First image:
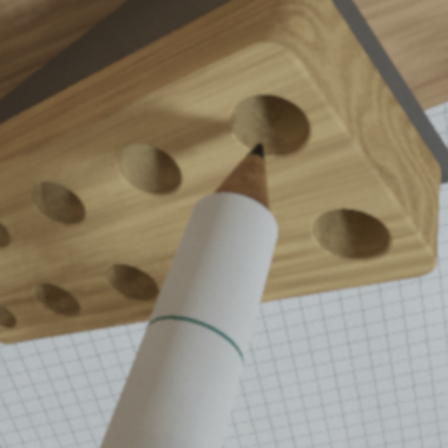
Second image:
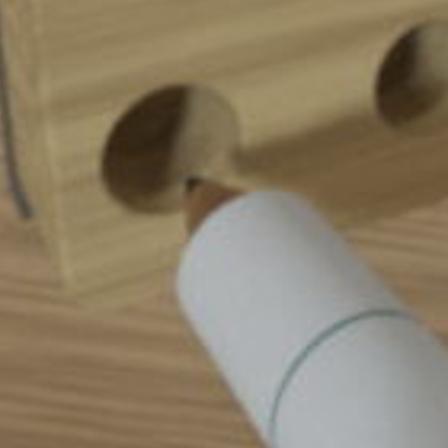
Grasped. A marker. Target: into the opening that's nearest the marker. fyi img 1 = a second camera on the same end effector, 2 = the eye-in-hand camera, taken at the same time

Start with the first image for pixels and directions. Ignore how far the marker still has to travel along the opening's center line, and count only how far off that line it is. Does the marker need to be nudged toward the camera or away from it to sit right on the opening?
Away from it
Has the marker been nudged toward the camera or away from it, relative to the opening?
Toward it
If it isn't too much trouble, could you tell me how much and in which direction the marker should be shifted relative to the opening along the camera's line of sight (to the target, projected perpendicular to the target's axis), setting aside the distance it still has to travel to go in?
1 mm away from the camera
